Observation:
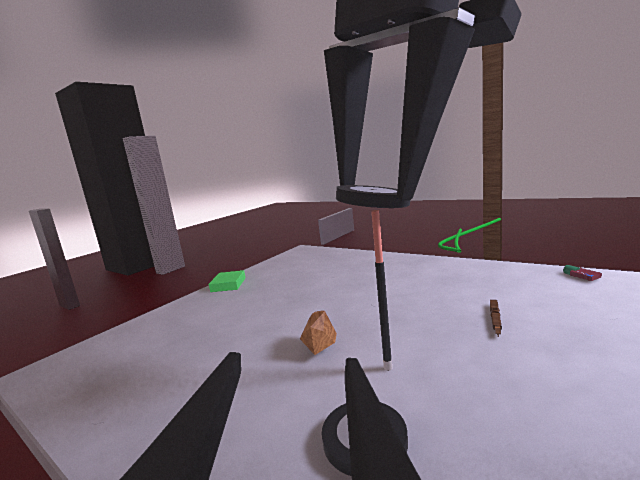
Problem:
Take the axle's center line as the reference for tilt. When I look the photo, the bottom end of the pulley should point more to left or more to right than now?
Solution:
right
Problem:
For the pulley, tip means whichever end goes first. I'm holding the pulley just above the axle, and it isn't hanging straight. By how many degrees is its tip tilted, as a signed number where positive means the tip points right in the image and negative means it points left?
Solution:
-10°
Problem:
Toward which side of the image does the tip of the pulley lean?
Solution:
Left
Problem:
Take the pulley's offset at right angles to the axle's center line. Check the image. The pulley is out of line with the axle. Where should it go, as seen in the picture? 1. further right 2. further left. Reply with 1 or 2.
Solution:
1
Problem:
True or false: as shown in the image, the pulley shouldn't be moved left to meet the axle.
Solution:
True
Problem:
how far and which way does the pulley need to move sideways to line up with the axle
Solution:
2 mm right
